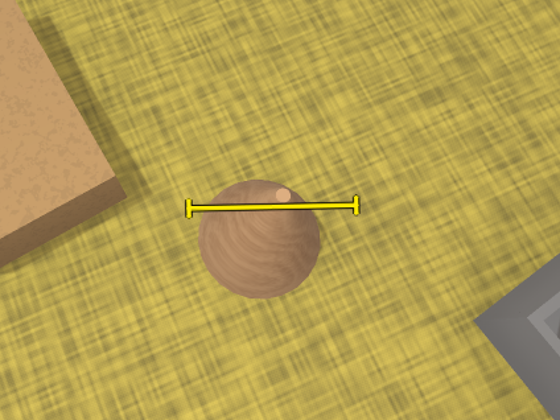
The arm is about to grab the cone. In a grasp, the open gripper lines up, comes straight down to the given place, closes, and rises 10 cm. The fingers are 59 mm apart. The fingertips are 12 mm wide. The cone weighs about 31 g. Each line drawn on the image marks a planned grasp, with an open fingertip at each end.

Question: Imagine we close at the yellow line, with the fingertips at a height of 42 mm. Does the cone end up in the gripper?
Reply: Yes
